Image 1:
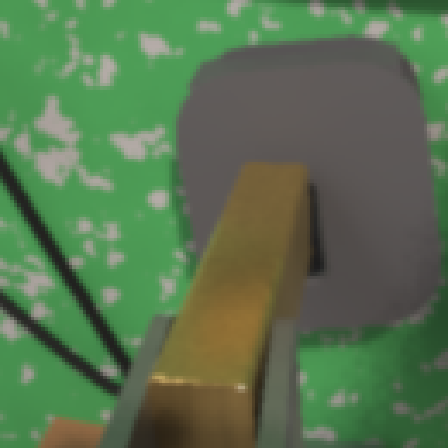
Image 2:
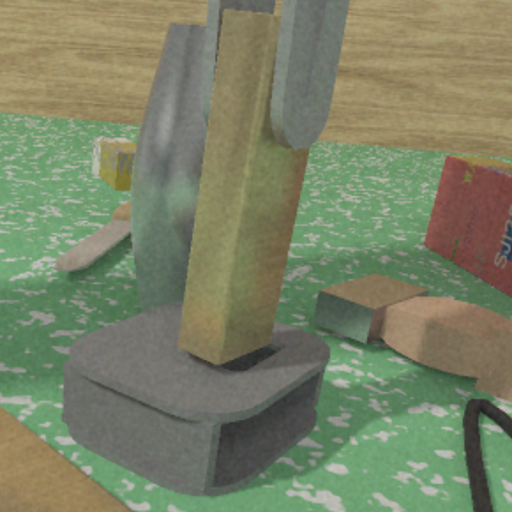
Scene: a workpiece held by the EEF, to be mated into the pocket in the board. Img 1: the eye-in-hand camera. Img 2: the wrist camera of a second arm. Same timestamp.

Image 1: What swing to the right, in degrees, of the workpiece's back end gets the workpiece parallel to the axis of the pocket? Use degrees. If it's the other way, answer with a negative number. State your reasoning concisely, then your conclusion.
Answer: Tip at [276, 212]
50 mm back along its center line: [225, 381]
If it were straight, that would be at [238, 382]
The difference has a component of 13.4 px to the left
At about 8.23 px/mm, that's 13.4 / 8.23 = 1.6 mm
Its back end leans asin(1.6 / 50) = 2° that way, so its tip points to the right
So: 2

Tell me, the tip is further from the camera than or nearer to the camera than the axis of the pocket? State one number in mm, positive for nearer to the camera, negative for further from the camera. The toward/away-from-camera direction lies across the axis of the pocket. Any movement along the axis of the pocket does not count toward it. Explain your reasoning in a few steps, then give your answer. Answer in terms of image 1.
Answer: Image 1: tip at [276, 212], pocket at [283, 235]
Image 2: tip at [224, 344], pocket at [237, 348]
Let g be the gap along the axis, d the offset away from image 1's camera, and s the offset to the right in image 1
s ≈ -2.0 mm
In image 1 it looks -3.9 mm out along the axis: 0.48 g + 0.88 d + 0.01 s = -3.9
In image 2 it looks 0.4 mm out along the axis: 0.92 g + 0.27 d + 0.28 s = 0.4
Solving: g = 2.8 mm, d = -5.9 mm
So: 5.9

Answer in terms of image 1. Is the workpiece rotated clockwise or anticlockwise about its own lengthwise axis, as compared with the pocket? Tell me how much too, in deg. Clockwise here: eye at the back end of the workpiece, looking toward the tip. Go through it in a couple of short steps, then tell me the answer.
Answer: Across its tip, its midline runs from [244, 210] to [309, 213]
Matched to the pocket, that would run from [244, 213] to [309, 210]
So it's rolled about 6° clockwise
So: 6 degrees clockwise
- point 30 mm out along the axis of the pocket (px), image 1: [265, 325]
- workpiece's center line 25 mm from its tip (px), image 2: [244, 229]
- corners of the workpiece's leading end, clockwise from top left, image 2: [174, 345], [230, 325], [273, 343], [217, 366]
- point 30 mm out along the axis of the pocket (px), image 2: [258, 213]
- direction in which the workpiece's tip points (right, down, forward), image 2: [-0.10, 0.89, 0.45]
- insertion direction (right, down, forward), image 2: [-0.08, 0.90, 0.43]
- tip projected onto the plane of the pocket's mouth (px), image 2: [223, 356]
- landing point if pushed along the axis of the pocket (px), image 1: [278, 205]

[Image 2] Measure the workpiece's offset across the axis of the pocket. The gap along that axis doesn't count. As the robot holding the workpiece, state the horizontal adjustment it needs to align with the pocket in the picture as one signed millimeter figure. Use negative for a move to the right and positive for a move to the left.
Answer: -2.9 mm

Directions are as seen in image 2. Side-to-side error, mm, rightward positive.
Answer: -2.9 mm
